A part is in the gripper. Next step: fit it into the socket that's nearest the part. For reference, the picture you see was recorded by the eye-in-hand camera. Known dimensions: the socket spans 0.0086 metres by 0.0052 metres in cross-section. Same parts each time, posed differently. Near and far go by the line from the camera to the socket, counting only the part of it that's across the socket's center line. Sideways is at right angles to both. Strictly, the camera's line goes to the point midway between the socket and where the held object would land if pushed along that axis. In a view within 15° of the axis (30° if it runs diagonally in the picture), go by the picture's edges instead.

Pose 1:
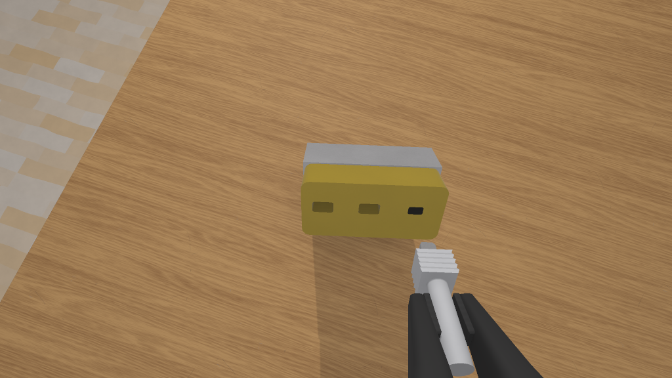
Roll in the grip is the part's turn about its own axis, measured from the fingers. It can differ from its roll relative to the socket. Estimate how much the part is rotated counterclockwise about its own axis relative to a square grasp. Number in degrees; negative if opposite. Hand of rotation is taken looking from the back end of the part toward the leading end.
0

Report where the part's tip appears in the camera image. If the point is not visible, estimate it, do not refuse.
(426, 244)

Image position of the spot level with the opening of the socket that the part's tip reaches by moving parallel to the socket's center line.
(415, 211)

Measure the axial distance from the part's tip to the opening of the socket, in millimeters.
28 mm

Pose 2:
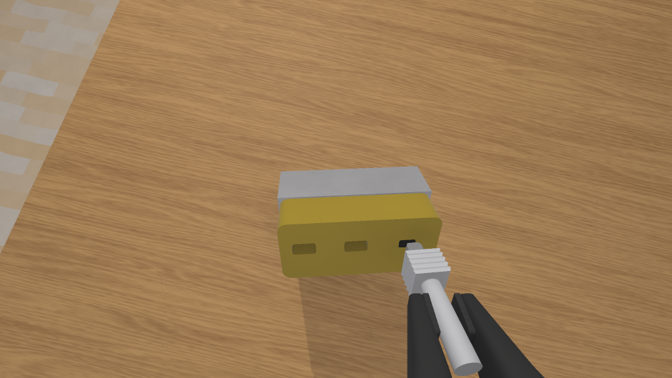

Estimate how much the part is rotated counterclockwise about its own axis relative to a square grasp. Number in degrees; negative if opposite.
0

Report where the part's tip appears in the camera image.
(412, 244)

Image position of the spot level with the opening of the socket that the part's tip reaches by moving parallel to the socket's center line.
(409, 238)

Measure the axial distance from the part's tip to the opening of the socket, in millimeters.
5 mm

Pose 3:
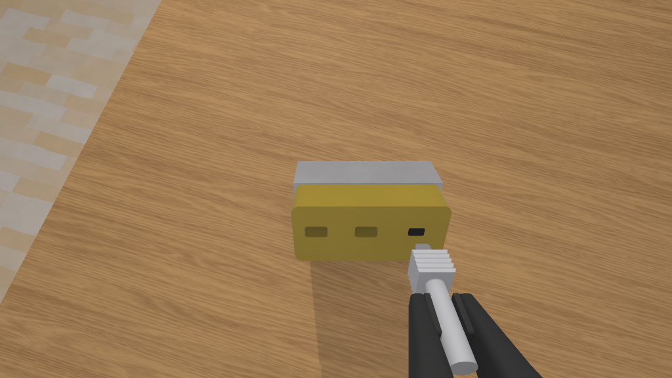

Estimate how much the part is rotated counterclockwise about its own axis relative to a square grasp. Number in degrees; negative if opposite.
0

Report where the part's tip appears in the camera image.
(421, 246)

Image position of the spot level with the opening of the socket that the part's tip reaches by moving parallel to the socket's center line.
(416, 232)

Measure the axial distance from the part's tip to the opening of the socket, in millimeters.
11 mm

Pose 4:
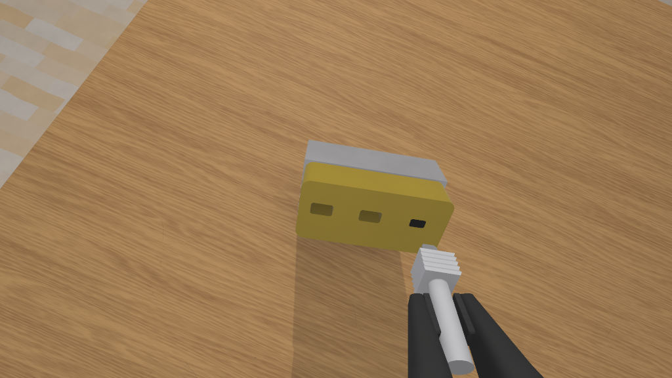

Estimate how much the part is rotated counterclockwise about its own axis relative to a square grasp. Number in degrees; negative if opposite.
-8

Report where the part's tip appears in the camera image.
(427, 246)

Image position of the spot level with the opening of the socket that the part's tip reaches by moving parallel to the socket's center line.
(419, 224)

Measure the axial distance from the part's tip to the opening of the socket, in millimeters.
18 mm

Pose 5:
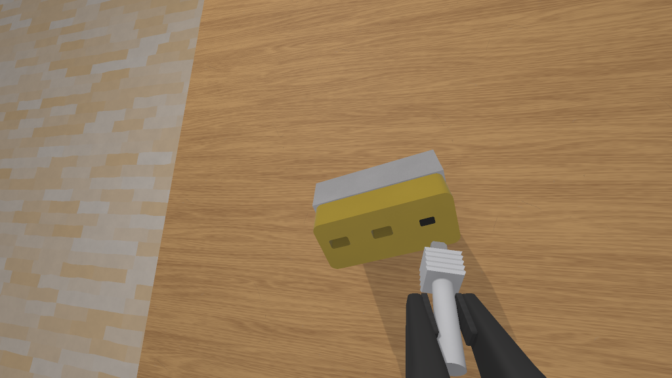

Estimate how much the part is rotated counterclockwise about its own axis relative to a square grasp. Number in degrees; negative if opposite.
0

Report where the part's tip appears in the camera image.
(437, 244)

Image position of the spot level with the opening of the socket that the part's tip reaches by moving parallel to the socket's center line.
(427, 213)

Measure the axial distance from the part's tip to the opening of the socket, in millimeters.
25 mm

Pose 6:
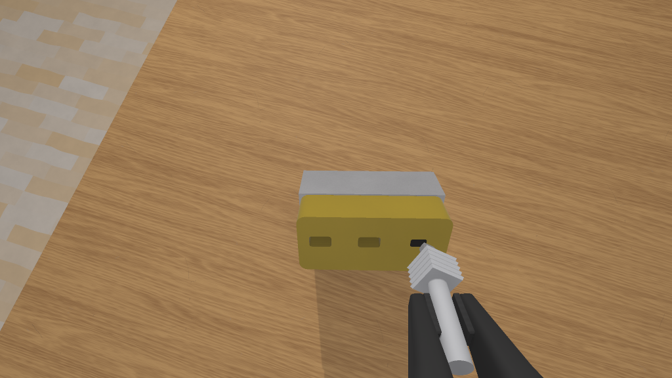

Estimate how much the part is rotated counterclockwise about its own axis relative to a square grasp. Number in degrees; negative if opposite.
-26

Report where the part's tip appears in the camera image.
(427, 246)

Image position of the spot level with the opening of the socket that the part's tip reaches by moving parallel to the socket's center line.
(422, 233)

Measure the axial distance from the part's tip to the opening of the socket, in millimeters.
11 mm

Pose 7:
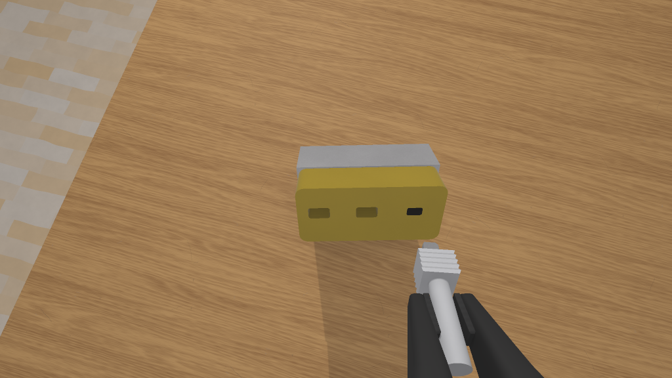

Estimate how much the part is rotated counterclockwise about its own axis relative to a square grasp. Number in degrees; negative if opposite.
0

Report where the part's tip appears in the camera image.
(429, 244)

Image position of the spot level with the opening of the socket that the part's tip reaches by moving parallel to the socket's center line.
(418, 214)

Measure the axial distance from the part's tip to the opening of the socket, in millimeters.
24 mm
